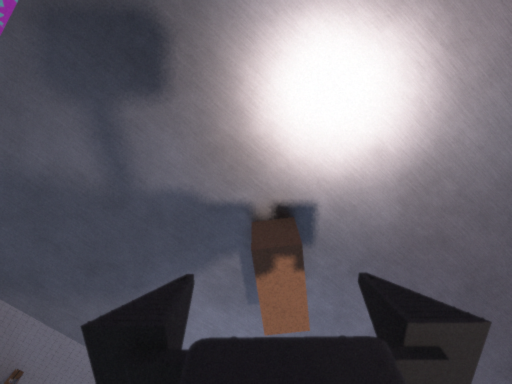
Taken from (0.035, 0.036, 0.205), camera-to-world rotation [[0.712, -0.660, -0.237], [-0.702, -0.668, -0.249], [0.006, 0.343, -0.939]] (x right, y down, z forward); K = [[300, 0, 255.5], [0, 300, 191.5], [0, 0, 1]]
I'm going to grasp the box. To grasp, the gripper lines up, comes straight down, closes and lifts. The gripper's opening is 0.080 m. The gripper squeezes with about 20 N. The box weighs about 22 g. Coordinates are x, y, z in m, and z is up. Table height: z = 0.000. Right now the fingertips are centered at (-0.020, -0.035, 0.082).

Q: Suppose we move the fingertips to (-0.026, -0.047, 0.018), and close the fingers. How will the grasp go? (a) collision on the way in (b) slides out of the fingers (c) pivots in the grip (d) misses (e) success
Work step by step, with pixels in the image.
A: Open fingertips: (217, 238) and (332, 237)
Their height above the table: 0.018 m
Way in: clear.
The fingers overlap it by 0.022 m from their tips.
Width at the pads: 0.033 m
Once gripped, the pads press on it head-on.
Weight: about 22 g
Center of mass: (279, 274), 0.030 m horizontally from the middle of where it's gripped
The pads can hold that.
Answer: e

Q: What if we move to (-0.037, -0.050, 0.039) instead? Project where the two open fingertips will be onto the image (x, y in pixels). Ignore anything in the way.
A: (206, 266) and (330, 265)

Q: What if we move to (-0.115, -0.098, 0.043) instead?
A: (182, 373) and (290, 372)

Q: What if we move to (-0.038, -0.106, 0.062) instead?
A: (266, 345) and (395, 343)

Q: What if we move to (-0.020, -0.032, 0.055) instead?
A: (198, 245) and (338, 244)
